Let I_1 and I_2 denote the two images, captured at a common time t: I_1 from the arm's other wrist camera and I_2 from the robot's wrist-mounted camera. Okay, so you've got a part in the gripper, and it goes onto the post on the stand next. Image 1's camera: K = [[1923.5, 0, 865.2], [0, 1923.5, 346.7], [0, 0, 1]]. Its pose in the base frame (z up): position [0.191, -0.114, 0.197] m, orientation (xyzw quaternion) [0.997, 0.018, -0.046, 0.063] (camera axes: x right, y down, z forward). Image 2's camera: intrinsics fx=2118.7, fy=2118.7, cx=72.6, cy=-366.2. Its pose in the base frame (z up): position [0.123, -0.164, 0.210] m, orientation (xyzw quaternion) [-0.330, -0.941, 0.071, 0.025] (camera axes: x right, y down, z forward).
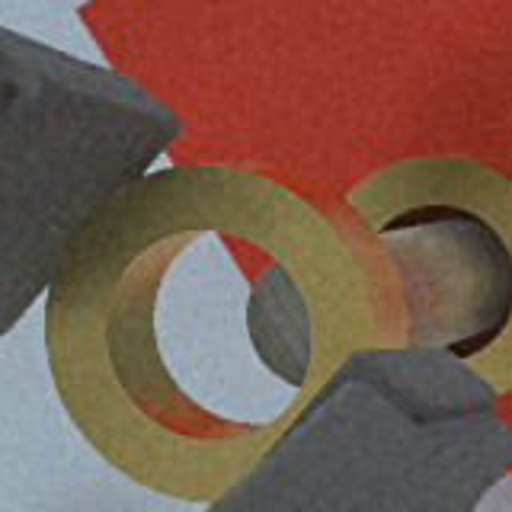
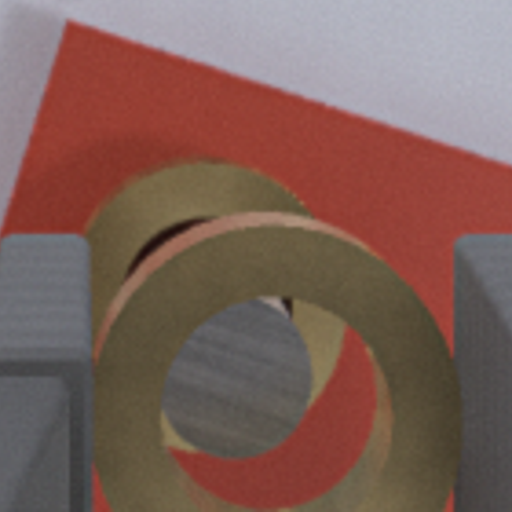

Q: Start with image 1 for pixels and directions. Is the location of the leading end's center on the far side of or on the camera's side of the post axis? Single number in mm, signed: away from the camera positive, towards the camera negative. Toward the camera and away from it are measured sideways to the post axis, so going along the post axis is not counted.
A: +1.3

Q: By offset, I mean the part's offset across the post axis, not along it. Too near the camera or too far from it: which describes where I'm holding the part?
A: Too far from it.

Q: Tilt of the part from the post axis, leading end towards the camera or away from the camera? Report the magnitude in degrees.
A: 0°
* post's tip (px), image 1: (315, 319)
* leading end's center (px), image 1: (251, 324)
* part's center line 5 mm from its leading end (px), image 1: (223, 331)
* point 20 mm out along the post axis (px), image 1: (209, 350)
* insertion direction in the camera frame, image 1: [0.09, -0.12, 0.99]
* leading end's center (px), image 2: (266, 394)
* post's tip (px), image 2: (233, 376)
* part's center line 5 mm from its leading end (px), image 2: (272, 409)
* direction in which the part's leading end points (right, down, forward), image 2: [0.00, 0.15, 0.99]
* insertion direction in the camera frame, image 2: [0.00, 0.15, 0.99]
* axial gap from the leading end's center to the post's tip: 9.1 mm
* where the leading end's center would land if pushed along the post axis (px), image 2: (255, 369)
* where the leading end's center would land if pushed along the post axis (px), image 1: (297, 311)

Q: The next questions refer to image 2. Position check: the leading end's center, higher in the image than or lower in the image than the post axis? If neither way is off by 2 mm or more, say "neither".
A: neither

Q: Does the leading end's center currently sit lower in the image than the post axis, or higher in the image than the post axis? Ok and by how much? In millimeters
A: 0.5 mm higher
